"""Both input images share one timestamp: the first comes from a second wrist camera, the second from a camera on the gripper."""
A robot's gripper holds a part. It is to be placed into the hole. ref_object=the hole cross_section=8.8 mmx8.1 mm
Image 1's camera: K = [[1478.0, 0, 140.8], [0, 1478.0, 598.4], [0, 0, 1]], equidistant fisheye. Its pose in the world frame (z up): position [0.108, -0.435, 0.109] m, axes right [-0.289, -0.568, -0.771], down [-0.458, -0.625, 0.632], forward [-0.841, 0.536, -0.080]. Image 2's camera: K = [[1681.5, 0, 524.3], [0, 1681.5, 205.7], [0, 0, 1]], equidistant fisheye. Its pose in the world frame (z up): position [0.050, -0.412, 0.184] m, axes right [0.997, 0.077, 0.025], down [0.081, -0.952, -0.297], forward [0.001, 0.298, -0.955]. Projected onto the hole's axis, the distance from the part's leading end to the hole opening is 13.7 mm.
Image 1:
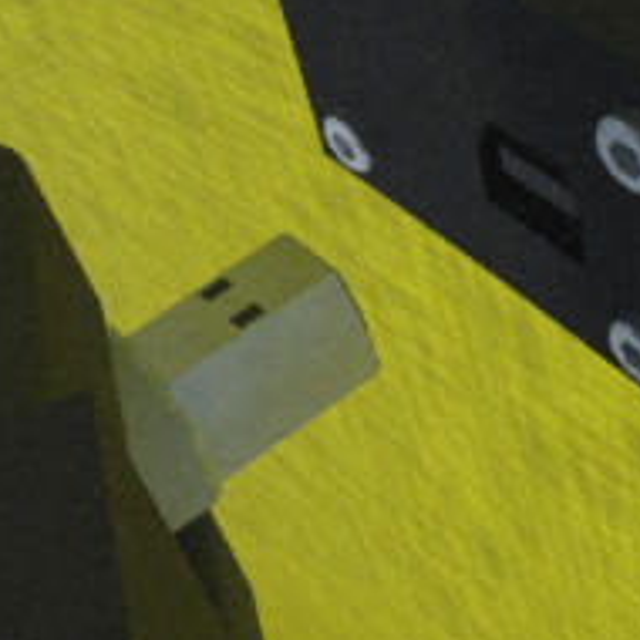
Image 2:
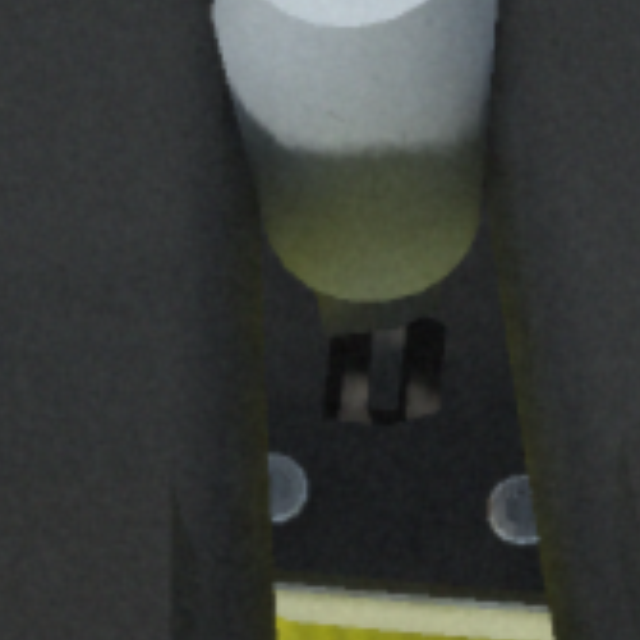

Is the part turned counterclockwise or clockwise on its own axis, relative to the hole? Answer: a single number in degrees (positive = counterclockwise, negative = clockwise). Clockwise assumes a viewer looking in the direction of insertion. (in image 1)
11
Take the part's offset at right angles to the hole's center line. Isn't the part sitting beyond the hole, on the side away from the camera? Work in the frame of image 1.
Yes
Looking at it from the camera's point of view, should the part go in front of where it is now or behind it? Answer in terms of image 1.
front
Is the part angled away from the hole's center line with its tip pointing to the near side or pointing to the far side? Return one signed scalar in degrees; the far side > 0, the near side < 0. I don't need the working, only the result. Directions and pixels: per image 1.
-2
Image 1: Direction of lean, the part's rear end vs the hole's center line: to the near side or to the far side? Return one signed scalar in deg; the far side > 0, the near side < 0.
2
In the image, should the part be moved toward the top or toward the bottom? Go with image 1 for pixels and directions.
Bottom
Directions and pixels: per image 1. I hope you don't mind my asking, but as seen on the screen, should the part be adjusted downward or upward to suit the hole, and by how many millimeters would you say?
Downward, 2 mm
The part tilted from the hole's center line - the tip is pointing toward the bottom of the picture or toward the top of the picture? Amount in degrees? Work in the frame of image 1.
4° down
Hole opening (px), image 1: (529, 189)
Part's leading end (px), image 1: (329, 295)
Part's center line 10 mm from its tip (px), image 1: (191, 389)
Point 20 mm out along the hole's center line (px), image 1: (280, 387)
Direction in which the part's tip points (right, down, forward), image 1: [0.82, -0.57, 0.06]
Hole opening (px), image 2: (385, 362)
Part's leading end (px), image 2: (378, 271)
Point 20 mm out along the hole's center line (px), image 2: (366, 292)
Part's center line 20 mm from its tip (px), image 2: (366, 144)
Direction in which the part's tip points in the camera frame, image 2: [-0.05, 0.36, 0.93]
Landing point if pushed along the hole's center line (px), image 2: (389, 321)
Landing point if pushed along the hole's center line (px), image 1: (494, 165)
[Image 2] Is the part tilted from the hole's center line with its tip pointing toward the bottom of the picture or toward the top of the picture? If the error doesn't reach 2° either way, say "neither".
Down
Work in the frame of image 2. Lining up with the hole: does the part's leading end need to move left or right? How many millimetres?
0 mm
